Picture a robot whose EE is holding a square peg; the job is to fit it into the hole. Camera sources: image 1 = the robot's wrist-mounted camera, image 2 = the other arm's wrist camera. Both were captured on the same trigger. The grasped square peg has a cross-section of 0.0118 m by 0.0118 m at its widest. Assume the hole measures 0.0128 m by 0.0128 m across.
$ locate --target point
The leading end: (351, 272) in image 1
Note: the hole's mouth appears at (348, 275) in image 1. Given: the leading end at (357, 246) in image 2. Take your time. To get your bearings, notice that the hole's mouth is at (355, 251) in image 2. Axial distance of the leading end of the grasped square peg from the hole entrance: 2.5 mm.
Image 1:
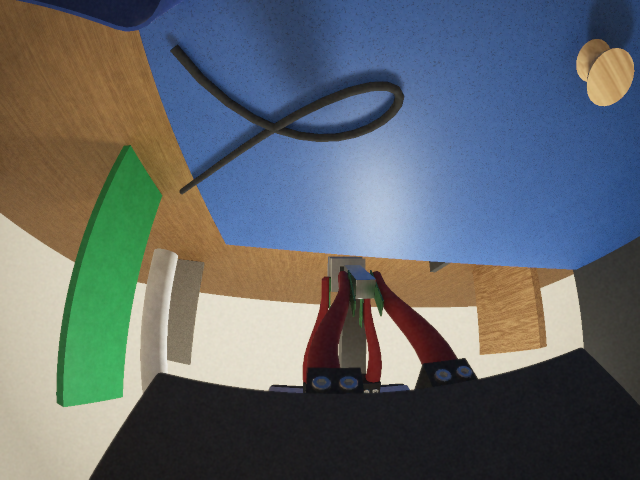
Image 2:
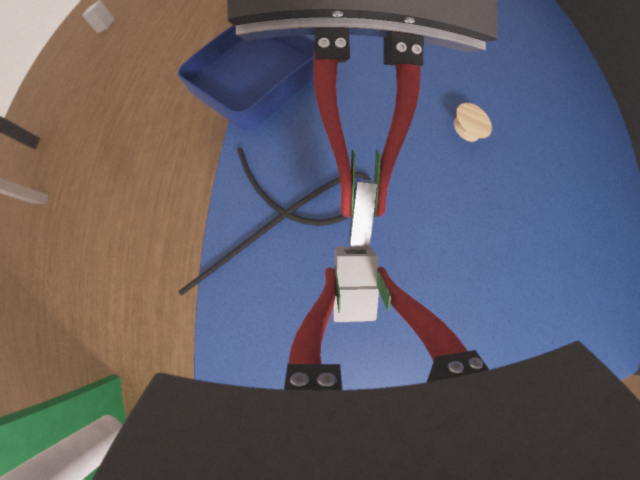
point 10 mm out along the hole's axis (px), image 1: (350, 276)
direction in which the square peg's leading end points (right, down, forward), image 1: [-0.07, -0.10, 0.99]
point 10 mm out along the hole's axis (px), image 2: (355, 235)
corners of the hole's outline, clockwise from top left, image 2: (344, 248), (363, 248), (366, 253), (346, 253)
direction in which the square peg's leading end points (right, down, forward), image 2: [-0.06, 0.92, 0.38]
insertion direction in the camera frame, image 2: [0.00, 0.97, 0.22]
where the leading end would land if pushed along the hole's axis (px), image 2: (357, 250)
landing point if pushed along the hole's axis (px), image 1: (351, 272)
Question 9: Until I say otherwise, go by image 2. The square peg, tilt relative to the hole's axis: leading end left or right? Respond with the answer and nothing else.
left
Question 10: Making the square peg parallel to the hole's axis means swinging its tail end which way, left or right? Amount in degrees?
5° left
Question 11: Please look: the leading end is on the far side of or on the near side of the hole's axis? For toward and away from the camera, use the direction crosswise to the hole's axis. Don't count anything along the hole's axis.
far side
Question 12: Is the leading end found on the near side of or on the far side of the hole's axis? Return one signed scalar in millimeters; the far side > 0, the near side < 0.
2.4
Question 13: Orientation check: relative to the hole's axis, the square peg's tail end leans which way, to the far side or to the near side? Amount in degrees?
9° to the near side
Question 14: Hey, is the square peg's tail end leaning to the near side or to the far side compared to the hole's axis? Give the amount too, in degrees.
9° to the near side
